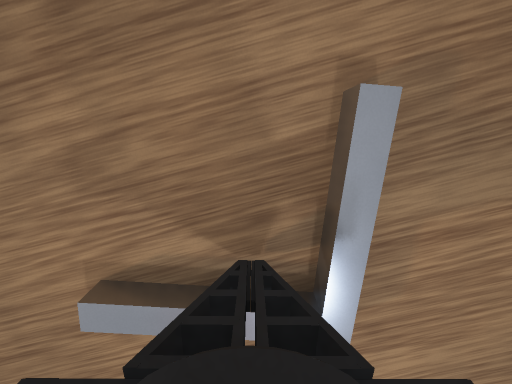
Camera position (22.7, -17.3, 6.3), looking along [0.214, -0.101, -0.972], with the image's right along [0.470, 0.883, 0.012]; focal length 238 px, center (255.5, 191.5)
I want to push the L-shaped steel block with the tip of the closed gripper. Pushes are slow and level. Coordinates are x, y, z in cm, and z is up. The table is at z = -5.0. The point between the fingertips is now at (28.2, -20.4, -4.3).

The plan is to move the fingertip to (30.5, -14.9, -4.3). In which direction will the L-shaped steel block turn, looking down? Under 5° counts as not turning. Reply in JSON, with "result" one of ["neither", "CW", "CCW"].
{"result": "neither"}
